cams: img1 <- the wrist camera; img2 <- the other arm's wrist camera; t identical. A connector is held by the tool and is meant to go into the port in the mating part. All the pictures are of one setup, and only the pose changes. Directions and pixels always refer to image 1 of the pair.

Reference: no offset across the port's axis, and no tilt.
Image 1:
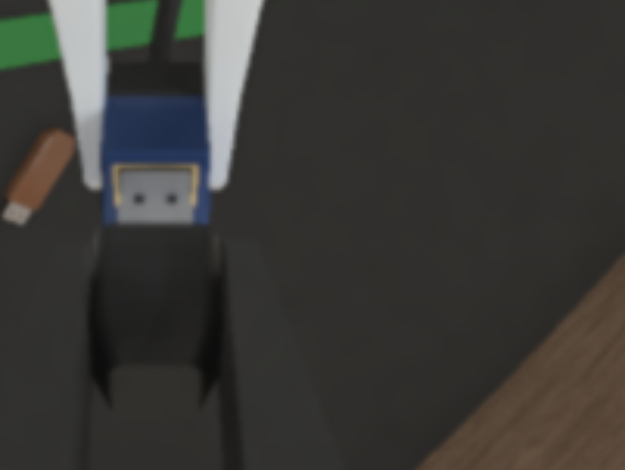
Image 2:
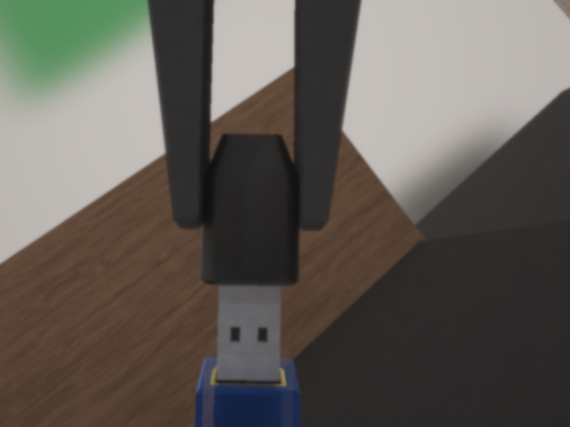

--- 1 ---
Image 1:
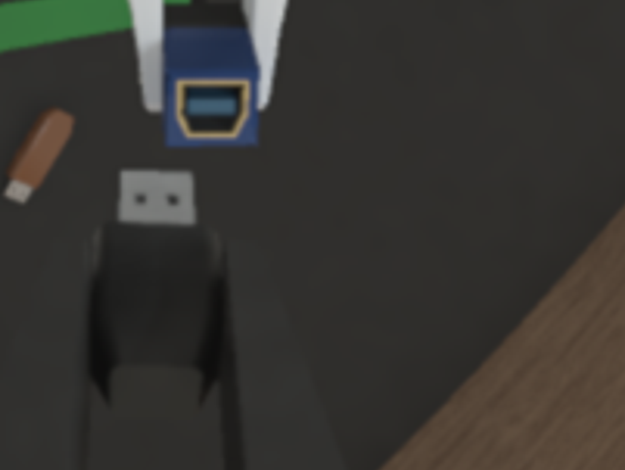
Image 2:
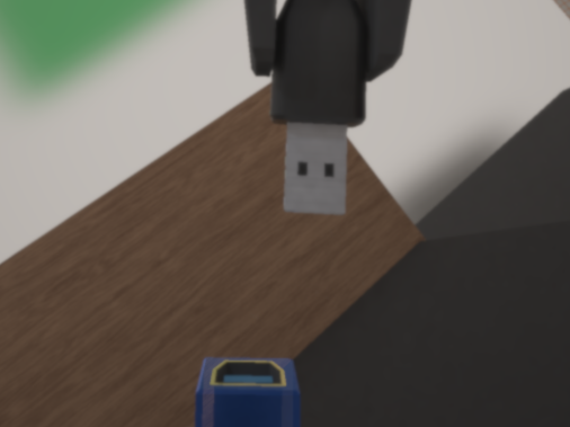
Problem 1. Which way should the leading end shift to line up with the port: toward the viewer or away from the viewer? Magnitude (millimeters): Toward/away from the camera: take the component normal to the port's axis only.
1.5 mm away
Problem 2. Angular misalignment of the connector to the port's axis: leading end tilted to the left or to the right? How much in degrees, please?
2° right
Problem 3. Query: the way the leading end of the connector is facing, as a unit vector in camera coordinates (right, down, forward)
[0.00, -0.60, 0.80]
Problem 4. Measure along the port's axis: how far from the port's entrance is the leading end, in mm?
21.1 mm

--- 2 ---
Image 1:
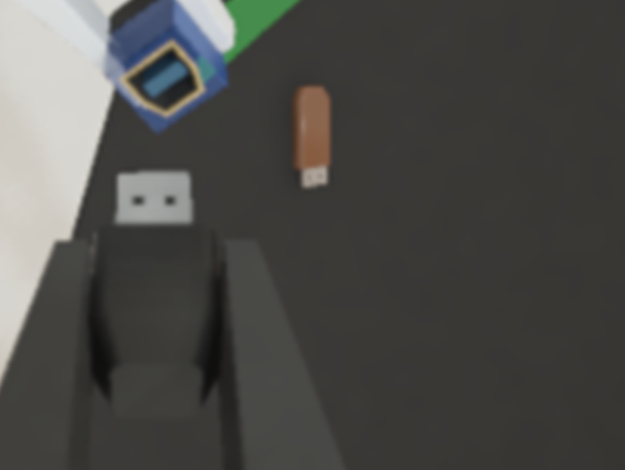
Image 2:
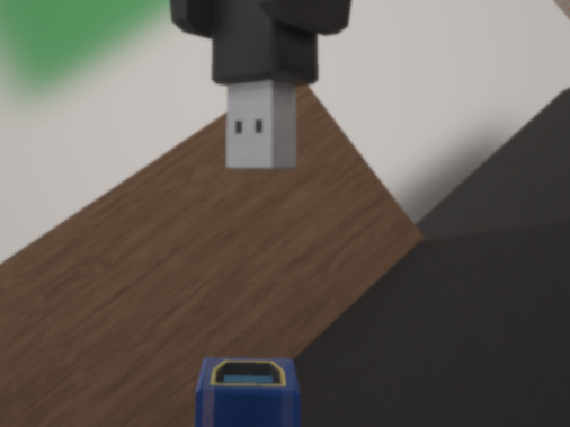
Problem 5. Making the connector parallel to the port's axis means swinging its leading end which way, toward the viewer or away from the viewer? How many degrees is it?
0°
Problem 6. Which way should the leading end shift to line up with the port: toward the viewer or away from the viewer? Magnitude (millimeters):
1.1 mm toward
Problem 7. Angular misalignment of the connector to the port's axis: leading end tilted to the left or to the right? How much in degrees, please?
1° left
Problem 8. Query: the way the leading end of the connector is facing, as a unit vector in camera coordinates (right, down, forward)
[-0.01, -0.59, 0.81]
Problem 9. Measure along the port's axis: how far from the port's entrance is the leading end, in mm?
26.8 mm

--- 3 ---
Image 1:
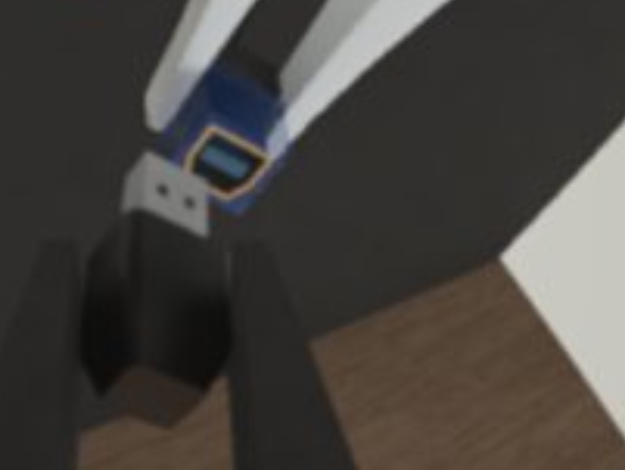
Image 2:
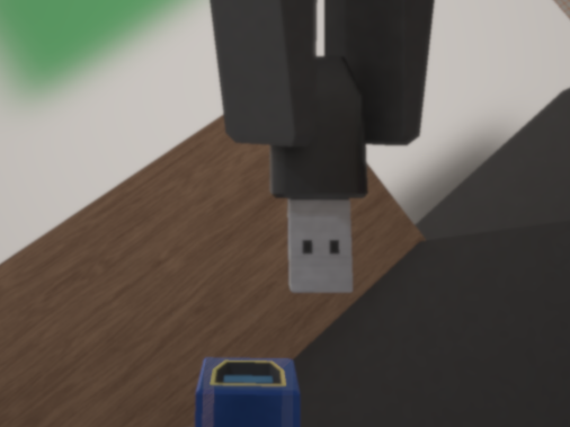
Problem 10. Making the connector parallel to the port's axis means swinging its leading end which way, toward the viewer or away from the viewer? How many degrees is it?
2° away
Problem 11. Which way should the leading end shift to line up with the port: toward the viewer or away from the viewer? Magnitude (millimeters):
5.2 mm away
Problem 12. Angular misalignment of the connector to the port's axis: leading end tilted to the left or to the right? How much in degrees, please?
0°
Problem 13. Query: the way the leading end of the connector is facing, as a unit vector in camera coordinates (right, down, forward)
[0.02, -0.66, 0.75]
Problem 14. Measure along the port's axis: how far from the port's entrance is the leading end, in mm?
11.0 mm

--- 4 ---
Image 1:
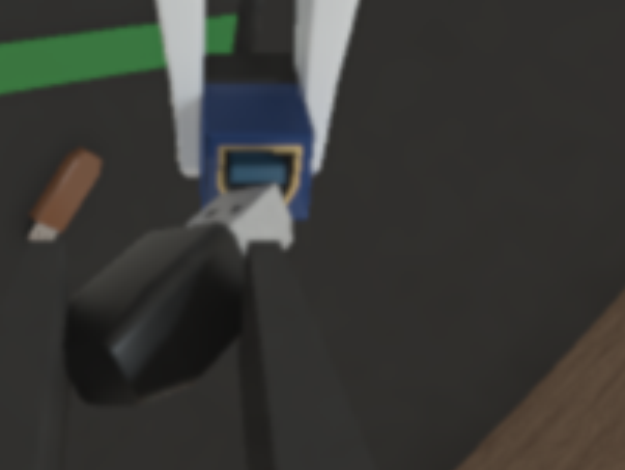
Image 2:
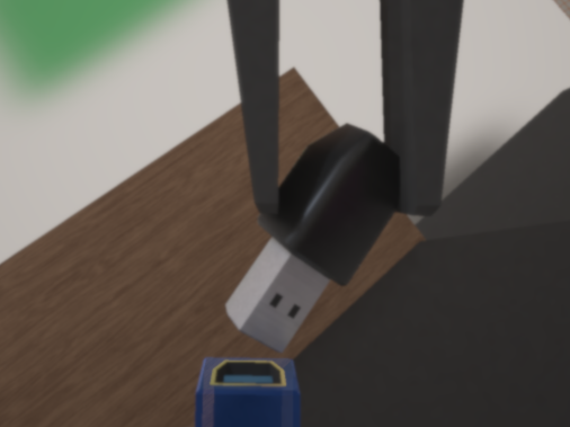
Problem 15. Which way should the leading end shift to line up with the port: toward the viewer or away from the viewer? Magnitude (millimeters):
1.8 mm toward
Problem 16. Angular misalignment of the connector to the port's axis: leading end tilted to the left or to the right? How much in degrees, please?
34° right
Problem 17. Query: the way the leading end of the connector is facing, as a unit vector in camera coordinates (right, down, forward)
[0.57, -0.49, 0.66]
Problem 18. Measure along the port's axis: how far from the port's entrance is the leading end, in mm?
5.1 mm

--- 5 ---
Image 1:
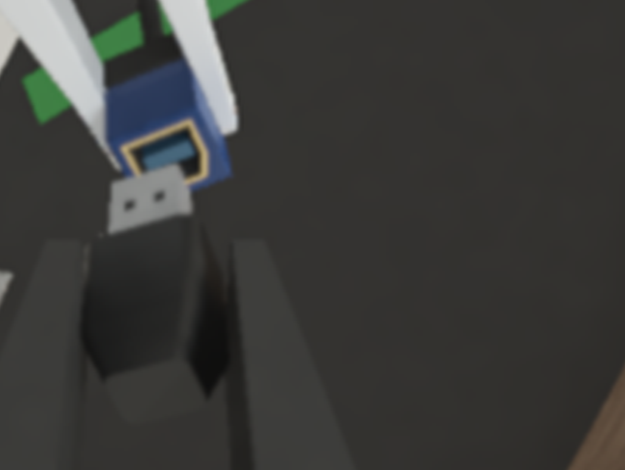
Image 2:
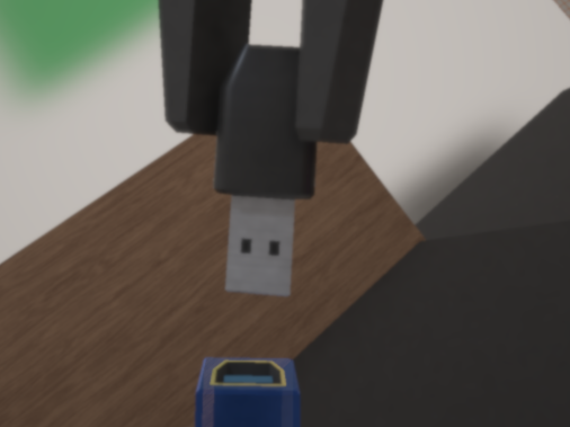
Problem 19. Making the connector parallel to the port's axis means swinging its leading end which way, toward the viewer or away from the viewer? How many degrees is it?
1° toward
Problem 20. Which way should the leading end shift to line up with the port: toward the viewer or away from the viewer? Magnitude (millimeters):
2.8 mm away
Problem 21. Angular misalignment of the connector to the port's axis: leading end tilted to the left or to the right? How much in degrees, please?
3° right
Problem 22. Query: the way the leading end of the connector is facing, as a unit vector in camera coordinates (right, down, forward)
[0.00, -0.60, 0.80]
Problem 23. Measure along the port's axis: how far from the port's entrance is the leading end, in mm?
11.6 mm
